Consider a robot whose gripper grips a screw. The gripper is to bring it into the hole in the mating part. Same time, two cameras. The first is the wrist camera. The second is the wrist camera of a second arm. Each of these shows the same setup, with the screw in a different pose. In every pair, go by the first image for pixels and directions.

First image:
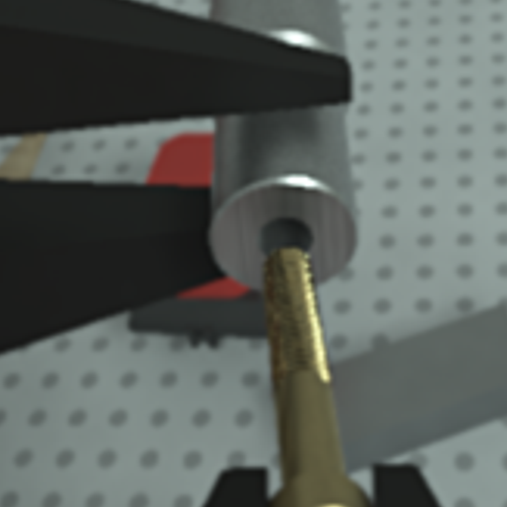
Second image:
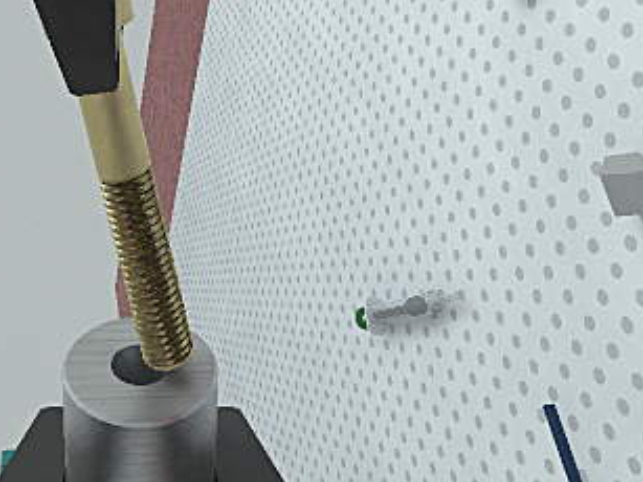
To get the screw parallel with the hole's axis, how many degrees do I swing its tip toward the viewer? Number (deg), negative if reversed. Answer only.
12

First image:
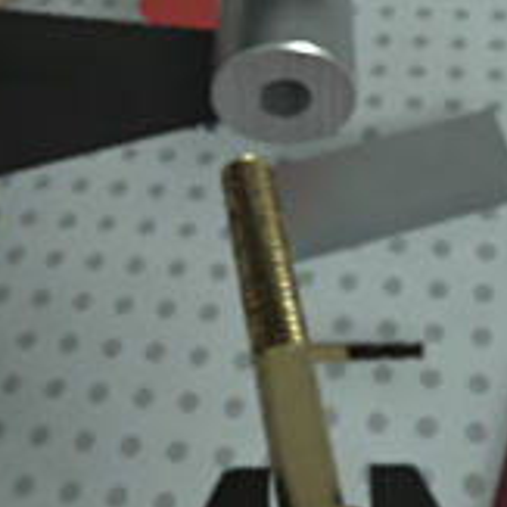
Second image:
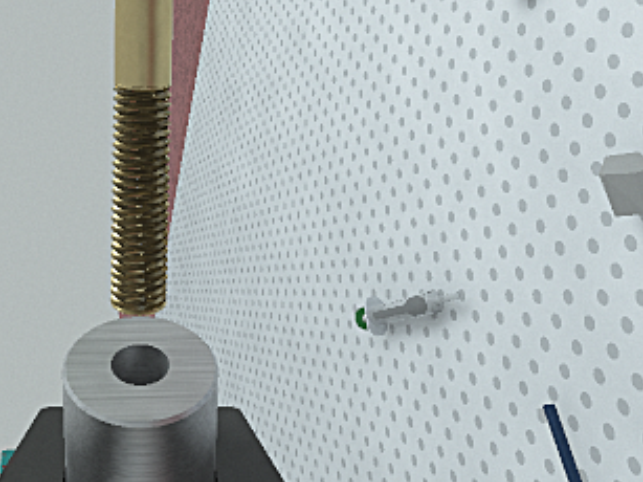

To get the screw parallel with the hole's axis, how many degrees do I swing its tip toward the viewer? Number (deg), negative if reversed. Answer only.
-1

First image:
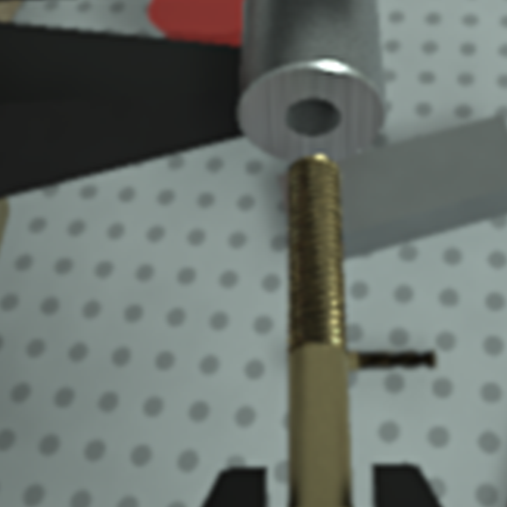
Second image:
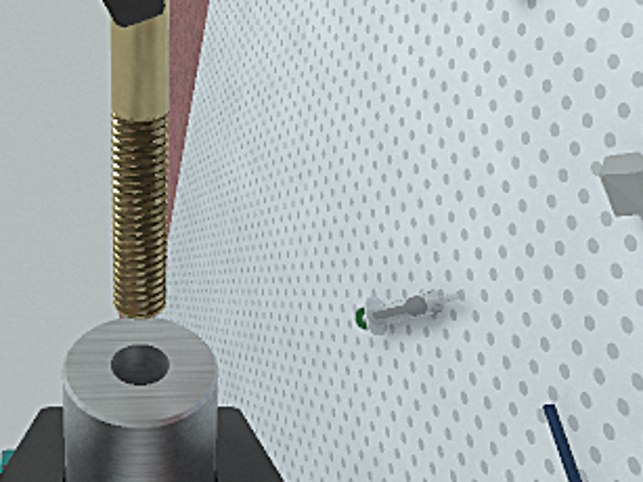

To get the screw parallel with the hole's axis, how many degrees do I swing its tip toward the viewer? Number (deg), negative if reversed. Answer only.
0

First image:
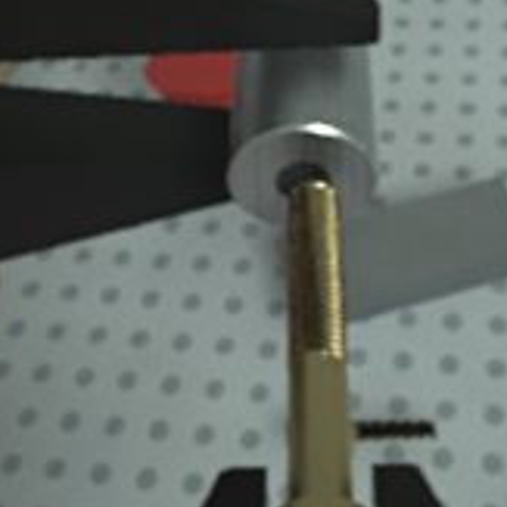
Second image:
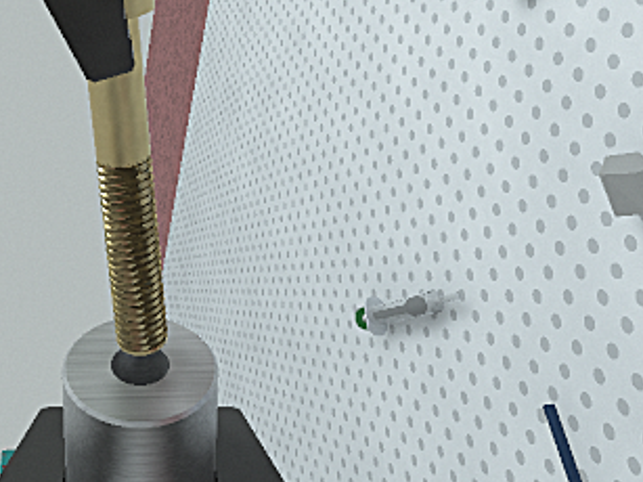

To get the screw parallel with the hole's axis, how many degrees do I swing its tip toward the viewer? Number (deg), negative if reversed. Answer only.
5
